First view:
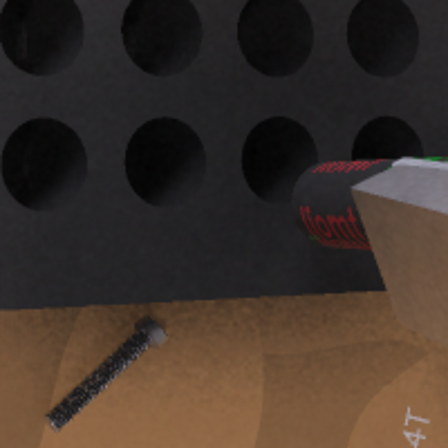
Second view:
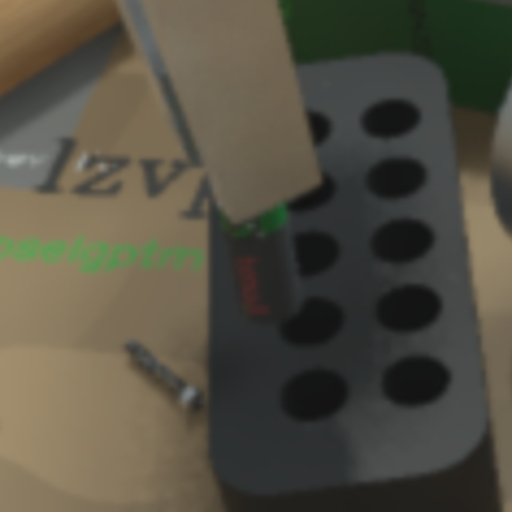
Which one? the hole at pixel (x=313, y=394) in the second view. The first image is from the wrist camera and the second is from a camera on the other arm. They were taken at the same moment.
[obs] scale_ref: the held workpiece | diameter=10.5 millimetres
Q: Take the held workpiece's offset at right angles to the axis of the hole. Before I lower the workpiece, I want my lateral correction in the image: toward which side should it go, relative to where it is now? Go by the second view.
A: The right.
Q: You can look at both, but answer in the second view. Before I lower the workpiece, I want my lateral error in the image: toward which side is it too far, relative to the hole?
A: The left.
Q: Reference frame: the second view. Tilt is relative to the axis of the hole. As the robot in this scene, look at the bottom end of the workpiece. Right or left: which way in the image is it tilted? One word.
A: left
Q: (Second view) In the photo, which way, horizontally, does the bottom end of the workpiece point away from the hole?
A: Left
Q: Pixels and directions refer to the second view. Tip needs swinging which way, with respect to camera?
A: Away from the camera.
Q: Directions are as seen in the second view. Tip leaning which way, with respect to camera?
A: Toward the camera.
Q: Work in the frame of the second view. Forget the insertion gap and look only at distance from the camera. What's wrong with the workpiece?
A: Too far from the camera.
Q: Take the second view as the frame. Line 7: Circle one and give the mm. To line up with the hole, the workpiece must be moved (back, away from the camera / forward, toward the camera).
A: Forward, toward the camera, 15.2 mm
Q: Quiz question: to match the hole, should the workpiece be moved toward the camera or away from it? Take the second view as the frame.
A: Toward it
